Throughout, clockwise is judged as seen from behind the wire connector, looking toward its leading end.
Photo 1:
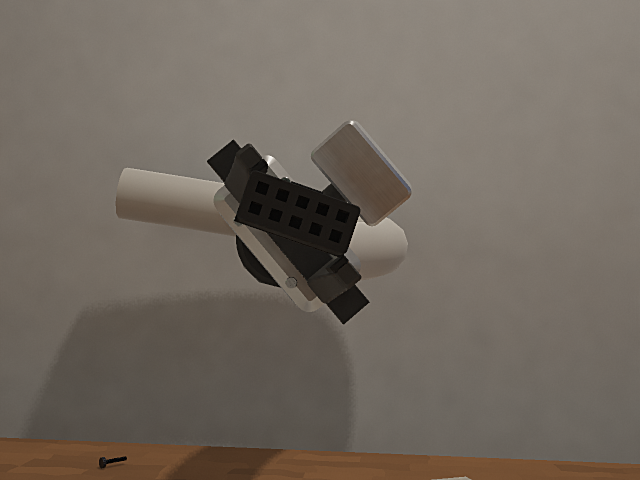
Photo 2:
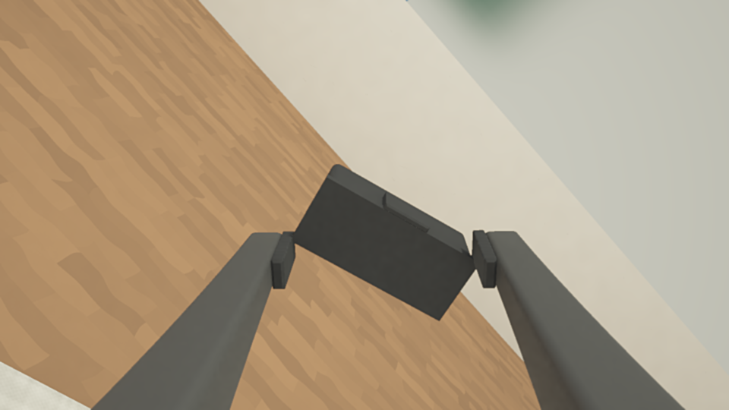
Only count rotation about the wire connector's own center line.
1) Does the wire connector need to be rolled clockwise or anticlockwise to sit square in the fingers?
anticlockwise

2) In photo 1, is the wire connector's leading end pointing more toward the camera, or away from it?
toward
